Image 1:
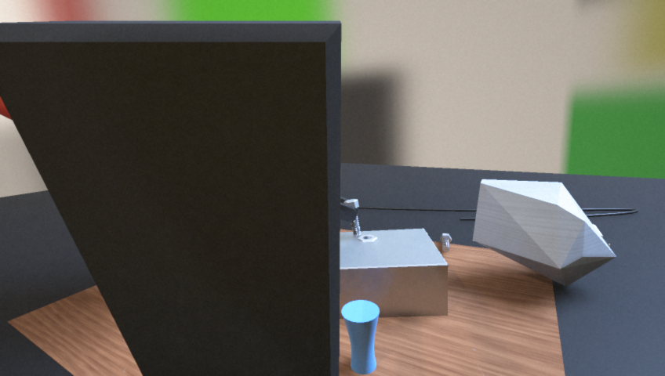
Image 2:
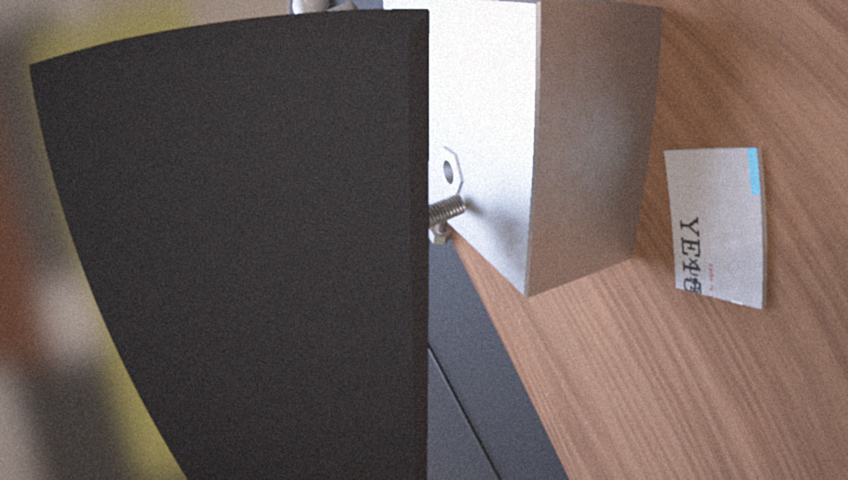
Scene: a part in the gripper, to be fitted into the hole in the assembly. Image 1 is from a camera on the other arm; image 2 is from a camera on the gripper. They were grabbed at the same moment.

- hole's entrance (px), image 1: [367, 237]
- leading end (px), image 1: [357, 234]
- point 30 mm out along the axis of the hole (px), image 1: [365, 198]
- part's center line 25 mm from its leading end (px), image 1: [350, 202]
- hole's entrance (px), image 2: [448, 172]
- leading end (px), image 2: [459, 203]
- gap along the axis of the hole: 0.6 mm
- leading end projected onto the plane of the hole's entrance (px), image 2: [461, 202]
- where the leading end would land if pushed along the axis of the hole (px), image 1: [357, 235]
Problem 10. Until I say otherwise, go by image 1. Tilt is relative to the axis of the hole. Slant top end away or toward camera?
toward
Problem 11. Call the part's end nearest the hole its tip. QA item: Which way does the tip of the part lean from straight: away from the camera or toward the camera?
The tip leans 4° toward the camera.
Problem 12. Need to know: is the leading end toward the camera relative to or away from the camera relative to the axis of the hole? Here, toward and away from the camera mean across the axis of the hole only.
away
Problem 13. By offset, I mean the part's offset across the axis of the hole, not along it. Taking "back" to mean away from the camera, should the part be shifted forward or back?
forward
